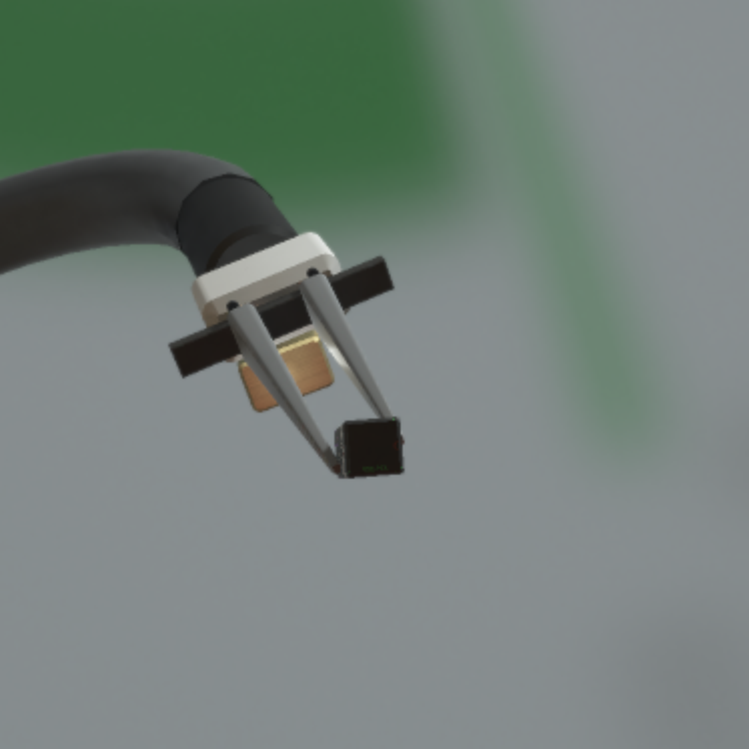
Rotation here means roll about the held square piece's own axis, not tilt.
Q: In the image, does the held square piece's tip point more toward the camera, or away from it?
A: Toward
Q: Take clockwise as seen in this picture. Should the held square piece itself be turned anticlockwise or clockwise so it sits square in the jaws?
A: Anticlockwise
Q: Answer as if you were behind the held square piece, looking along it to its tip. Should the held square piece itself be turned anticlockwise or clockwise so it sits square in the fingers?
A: Clockwise
